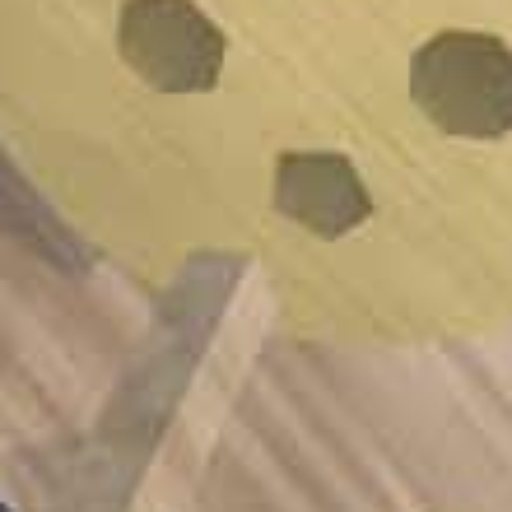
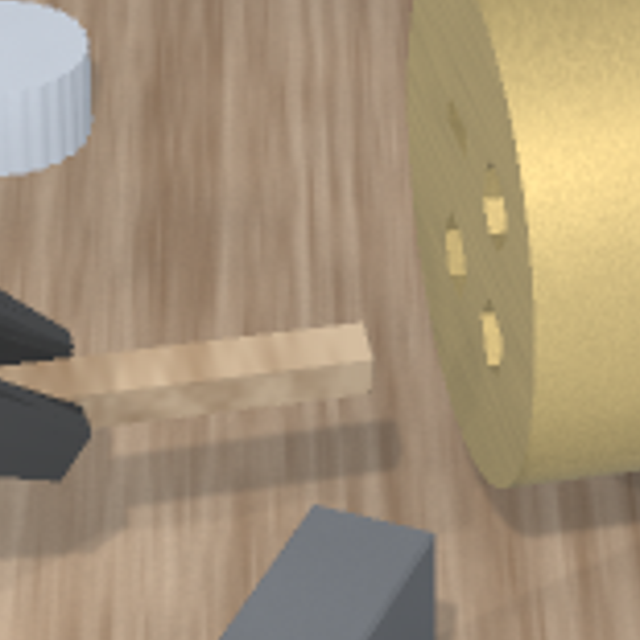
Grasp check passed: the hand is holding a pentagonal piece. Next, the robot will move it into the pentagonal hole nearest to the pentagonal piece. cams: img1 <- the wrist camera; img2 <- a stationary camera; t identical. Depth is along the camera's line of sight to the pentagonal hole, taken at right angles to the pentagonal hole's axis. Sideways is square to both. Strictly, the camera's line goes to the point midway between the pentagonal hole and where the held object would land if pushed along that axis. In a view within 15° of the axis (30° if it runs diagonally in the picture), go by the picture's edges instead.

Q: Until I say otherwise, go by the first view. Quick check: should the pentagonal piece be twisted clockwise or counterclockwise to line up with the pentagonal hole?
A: counterclockwise

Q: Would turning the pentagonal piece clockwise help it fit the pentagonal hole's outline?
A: No.

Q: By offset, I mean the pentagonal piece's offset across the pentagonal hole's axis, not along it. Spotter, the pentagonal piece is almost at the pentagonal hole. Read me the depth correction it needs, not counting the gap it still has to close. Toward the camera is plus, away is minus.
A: +1 mm

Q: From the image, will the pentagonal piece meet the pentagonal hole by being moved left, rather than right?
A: No

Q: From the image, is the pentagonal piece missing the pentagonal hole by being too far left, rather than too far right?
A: Yes

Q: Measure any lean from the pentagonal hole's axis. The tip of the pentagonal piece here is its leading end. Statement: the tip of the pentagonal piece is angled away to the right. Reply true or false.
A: false

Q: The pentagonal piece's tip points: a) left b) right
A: a

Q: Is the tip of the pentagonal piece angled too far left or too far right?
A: Too far left
